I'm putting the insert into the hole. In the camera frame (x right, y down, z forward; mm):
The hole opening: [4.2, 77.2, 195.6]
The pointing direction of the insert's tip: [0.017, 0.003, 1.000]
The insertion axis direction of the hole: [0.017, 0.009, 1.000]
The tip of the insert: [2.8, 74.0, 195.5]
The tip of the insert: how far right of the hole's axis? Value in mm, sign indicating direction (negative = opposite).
-1.4

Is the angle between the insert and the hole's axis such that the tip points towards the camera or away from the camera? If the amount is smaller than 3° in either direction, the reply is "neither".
neither

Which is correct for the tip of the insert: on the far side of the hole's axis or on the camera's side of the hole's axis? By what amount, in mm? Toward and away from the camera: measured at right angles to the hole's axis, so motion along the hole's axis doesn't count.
3.2 mm to the camera's side
